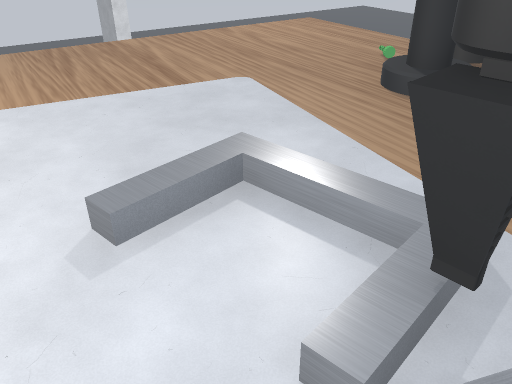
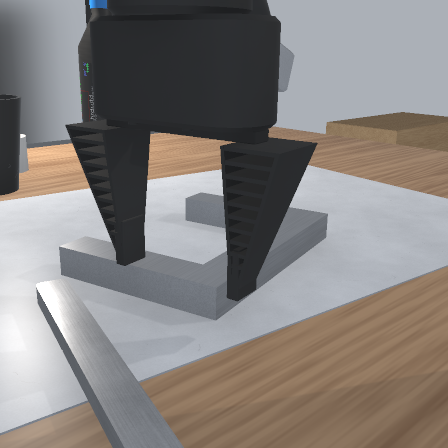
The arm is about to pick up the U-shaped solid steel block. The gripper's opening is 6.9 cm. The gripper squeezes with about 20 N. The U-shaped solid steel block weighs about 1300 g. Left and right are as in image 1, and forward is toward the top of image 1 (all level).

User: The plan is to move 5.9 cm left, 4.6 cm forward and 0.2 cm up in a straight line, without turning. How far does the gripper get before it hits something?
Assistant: All the way
